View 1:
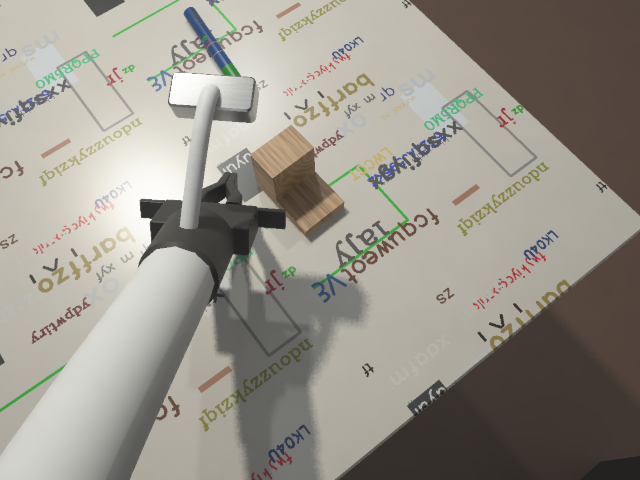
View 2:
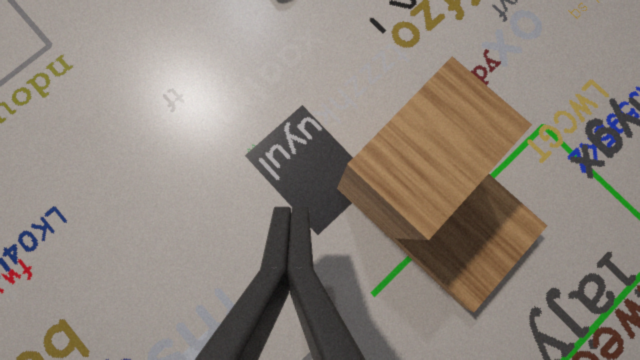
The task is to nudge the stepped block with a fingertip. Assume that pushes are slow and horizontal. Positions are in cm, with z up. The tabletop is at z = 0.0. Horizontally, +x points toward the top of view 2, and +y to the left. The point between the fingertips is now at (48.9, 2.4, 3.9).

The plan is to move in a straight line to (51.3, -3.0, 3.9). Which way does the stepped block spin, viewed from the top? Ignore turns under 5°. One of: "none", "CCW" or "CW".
CW
